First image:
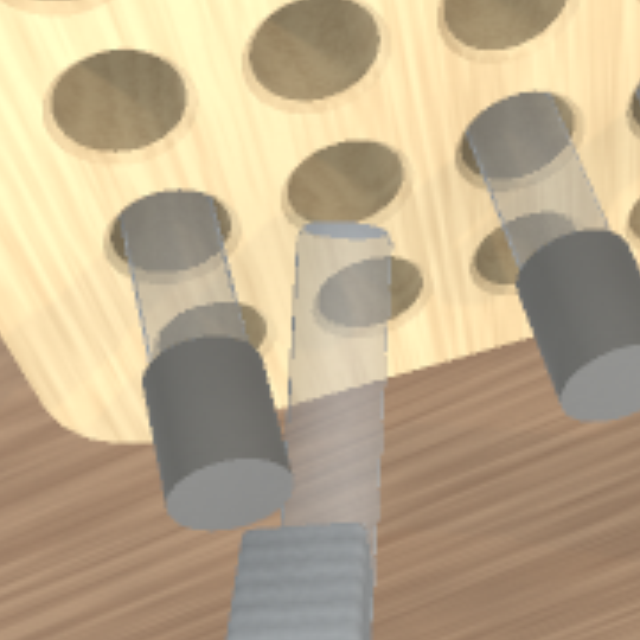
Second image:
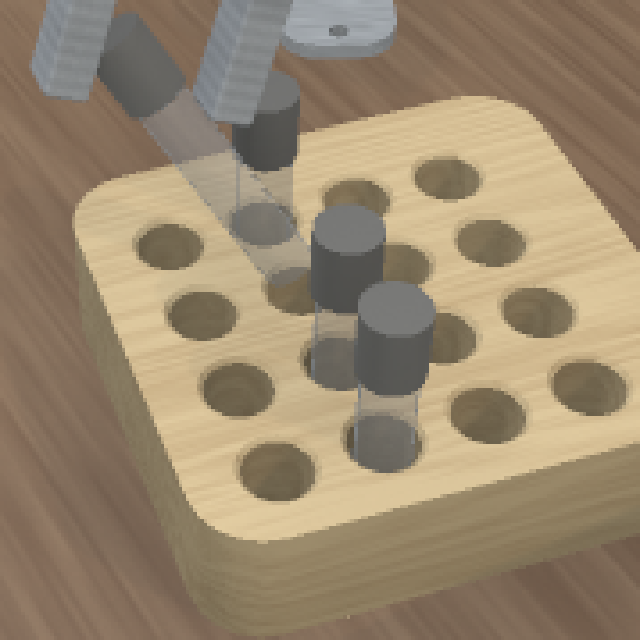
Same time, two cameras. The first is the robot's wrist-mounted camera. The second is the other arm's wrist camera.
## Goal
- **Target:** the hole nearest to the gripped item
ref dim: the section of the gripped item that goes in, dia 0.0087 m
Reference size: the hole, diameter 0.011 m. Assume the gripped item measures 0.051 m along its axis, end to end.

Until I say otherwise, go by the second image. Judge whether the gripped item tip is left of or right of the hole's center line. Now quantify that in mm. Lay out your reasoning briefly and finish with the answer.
Leading end at (291, 268), hole at (300, 287)
Gap along the axis ≈ 3.6 mm
Pushed straight in, it lands at (291, 283)
Its miss has a component of 9.8 px left
Scale that way ≈ 6.28 px/mm
Offset = 9.8 / 6.28 = 1.6 mm
Answer: 1.6 mm left
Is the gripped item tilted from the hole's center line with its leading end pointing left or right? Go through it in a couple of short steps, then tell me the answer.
Leading end at (291, 268)
50 mm back along its center line: (111, 37)
If it were straight, that would be at (300, 19)
The difference has a component of 192.0 px left
At about 6.94 px/mm, that's 192.0 / 6.94 = 27.7 mm
Its rear end leans asin(27.7 / 50) = 34° that way, so its leading end points right
Answer: right
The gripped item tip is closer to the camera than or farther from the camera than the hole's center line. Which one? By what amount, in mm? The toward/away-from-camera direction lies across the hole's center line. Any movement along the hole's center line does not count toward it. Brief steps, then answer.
The second image: leading end at (291, 268), hole at (300, 287)
The first image: leading end at (345, 230), hole at (347, 190)
Let g be the gap along the axis, d the offset away from the second image's camera, and s the offset to the right in the second image
s ≈ -1.6 mm
In the second image it looks 3.0 mm out along the axis: 0.69 g + 0.72 d = 3.0
In the first image it looks 3.4 mm out along the axis: 0.74 g - 0.29 d - 0.6 s = 3.4
Solving: g = 3.6 mm, d = 0.7 mm
Answer: 0.7 mm farther
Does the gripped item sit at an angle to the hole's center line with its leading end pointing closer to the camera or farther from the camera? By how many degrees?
8° closer
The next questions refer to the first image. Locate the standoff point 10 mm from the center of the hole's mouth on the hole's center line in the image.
(373, 271)
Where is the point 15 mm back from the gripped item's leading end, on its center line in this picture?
(336, 394)
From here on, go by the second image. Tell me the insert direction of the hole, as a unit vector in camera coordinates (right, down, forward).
[0.07, 0.73, 0.68]
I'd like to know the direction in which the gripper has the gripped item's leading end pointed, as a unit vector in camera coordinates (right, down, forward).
[0.59, 0.70, 0.40]
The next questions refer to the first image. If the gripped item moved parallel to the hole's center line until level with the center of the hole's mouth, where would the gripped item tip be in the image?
(336, 202)
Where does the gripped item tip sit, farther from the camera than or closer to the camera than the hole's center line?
farther
